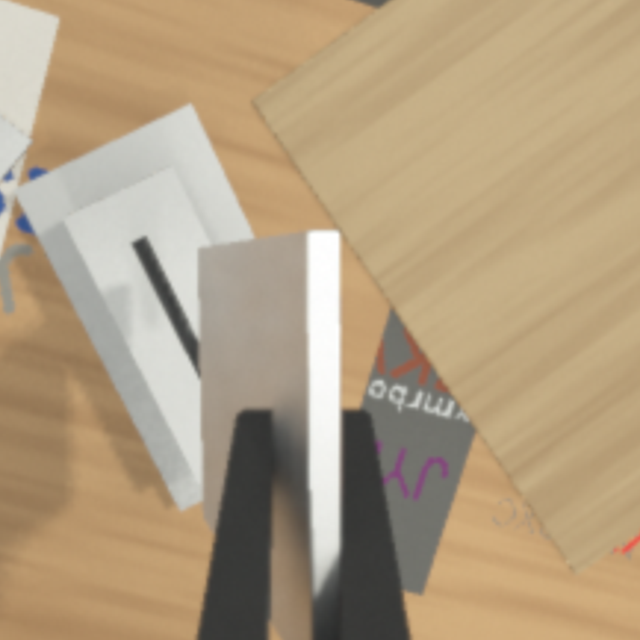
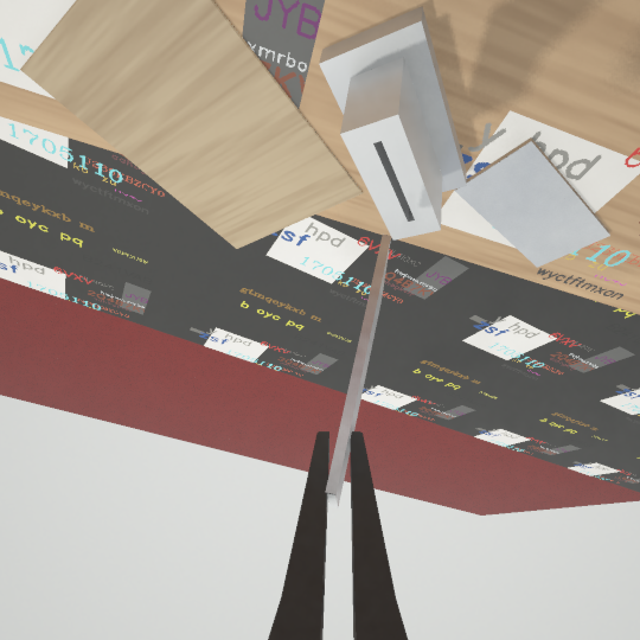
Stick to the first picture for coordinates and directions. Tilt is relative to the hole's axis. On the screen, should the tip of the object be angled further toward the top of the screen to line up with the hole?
Yes
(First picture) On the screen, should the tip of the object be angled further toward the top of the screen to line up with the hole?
Yes
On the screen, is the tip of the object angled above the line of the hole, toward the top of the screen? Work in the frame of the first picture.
No
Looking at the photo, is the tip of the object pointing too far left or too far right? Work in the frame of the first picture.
It's pointing too far left.
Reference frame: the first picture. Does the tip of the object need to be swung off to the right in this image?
Yes.
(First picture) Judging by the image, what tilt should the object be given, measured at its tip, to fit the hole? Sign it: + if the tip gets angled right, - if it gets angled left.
5°
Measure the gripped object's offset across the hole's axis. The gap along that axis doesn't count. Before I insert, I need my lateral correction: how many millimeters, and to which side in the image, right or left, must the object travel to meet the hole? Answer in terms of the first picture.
2.1 mm, left
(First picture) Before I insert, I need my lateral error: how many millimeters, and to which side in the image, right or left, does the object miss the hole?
2.1 mm, right
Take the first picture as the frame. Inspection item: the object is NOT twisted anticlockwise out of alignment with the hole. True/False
True
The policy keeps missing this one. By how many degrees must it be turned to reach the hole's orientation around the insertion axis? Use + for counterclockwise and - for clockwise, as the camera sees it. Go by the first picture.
25°
